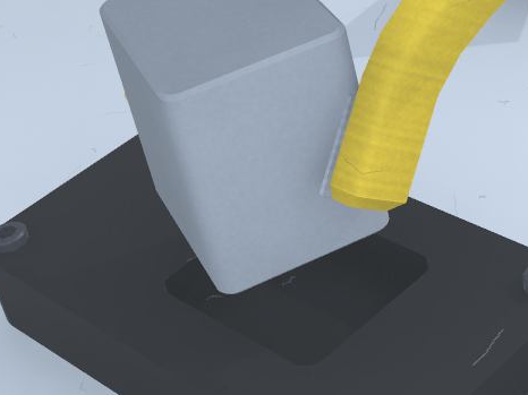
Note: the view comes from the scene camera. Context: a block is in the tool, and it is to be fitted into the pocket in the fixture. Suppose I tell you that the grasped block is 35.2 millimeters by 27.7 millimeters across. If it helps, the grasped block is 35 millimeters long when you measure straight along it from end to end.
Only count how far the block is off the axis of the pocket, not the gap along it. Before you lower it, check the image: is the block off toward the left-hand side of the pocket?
Yes
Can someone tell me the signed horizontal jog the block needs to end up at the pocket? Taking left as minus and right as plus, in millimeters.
+1.0 mm
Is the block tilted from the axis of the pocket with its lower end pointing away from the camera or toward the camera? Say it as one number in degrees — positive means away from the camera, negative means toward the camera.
0
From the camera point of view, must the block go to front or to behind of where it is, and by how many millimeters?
To front, 1.9 mm
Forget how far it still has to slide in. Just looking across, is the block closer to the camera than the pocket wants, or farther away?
farther away
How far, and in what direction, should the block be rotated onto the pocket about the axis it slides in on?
21 degrees counterclockwise
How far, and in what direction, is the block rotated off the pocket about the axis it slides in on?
21 degrees clockwise
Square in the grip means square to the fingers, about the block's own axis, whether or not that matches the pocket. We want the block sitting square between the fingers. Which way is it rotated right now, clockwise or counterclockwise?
Right now it's rotated clockwise, by 21°.
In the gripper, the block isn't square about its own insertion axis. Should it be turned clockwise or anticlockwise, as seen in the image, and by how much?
anticlockwise, 21°
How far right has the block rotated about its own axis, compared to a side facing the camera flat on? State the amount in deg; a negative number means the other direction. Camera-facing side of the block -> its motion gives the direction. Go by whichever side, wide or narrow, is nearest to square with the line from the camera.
12
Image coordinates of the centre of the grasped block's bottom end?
(268, 205)
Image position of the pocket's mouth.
(294, 274)
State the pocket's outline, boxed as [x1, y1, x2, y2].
[155, 191, 437, 371]
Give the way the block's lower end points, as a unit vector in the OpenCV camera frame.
[0.18, 0.85, 0.50]
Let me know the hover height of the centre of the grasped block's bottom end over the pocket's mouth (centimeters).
1.27 cm
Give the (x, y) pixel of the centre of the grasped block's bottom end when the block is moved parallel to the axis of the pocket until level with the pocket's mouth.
(286, 269)
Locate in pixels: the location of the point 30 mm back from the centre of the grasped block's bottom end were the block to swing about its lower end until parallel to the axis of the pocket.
(224, 43)
